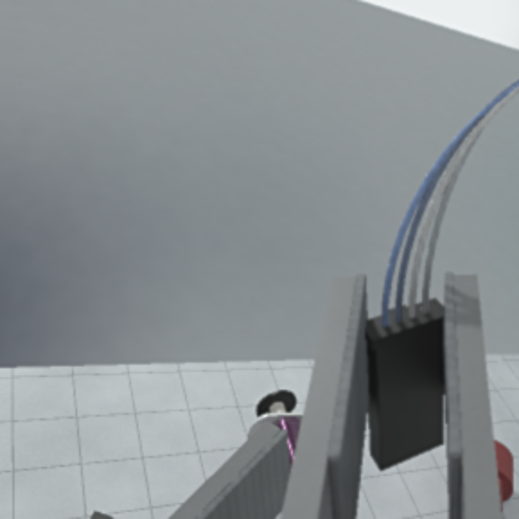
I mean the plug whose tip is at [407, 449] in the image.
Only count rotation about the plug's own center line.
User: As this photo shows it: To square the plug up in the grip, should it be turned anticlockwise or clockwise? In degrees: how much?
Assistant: 28° clockwise

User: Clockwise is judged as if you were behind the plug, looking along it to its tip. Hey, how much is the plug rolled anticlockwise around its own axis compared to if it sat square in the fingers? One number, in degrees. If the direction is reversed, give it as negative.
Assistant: 28

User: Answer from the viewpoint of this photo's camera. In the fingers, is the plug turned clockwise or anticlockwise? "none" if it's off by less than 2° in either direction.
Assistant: Anticlockwise

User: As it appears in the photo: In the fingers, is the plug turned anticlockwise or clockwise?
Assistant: Anticlockwise
